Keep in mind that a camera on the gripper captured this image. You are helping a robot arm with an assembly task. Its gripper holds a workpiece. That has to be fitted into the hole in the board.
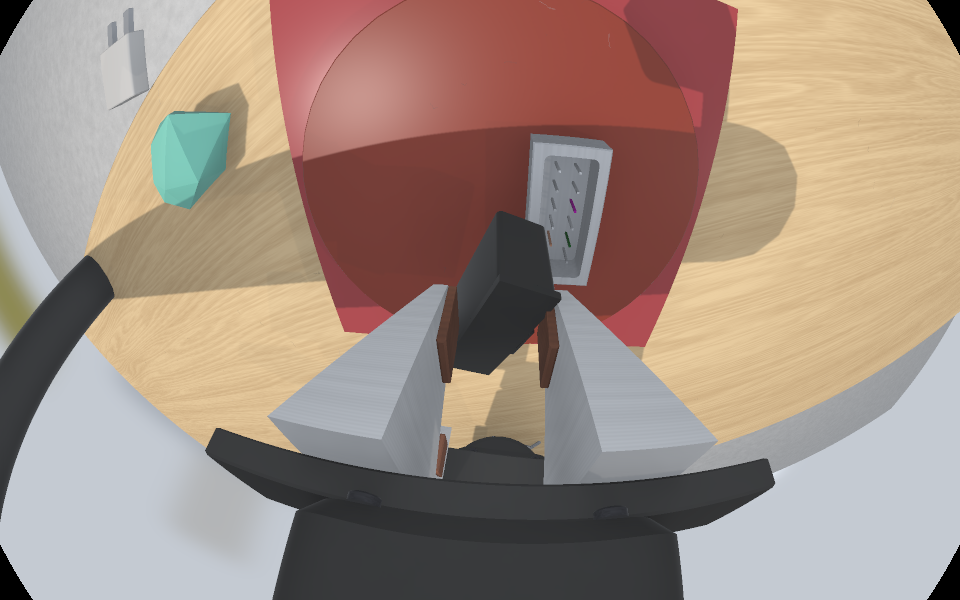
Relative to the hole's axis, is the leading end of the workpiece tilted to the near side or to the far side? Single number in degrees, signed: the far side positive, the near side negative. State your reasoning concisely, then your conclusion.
If it were straight, the workpiece would be seen about 34° from end-on
It's seen about 45° from end-on
Its back end leans 45 - 34 = 11° to the far side, so its leading end points to the near side
Answer: -11
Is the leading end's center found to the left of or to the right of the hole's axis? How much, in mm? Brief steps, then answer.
Leading end at [493, 264], hole at [564, 222]
Gap along the axis ≈ 3.8 mm
Pushed straight in, it lands at [494, 258]
Its miss has a component of 73.8 px left
Scale that way ≈ 3.32 px/mm
Offset = 73.8 / 3.32 = 22.2 mm
Answer: Left, 22.2 mm
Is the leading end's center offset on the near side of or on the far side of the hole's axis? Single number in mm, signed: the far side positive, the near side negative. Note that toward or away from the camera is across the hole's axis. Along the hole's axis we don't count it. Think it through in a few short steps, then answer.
Leading end at [493, 264], hole at [564, 222]
Gap along the axis ≈ 3.8 mm
Pushed straight in, it lands at [494, 258]
Its miss has a component of 30.0 px to the far side
Scale that way ≈ 2.86 px/mm
Offset = 30.0 / 2.86 = 10.5 mm
Answer: 10.5
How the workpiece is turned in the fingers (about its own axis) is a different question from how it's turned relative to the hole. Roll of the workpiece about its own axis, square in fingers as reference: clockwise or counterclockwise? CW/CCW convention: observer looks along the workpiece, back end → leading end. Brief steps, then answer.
Across its leading end, its midline runs from [471, 258] to [515, 271]
Square in the fingers, that would run from [469, 264] to [517, 265]
So it's rolled about 23° clockwise
Answer: Clockwise
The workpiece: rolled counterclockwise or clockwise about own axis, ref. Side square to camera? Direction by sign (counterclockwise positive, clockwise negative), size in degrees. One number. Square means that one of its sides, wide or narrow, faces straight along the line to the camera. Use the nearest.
-24
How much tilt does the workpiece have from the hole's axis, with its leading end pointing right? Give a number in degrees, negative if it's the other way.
-1
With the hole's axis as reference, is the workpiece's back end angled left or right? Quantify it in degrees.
Right, 1 deg
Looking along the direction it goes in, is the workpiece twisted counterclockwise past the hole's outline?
No.
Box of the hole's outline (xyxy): [533, 154, 600, 278]
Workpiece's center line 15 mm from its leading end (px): [493, 303]
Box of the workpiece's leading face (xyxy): [450, 208, 546, 306]
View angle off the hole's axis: 28 deg
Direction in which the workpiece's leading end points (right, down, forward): [0.03, -0.78, 0.63]
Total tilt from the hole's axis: 11 deg
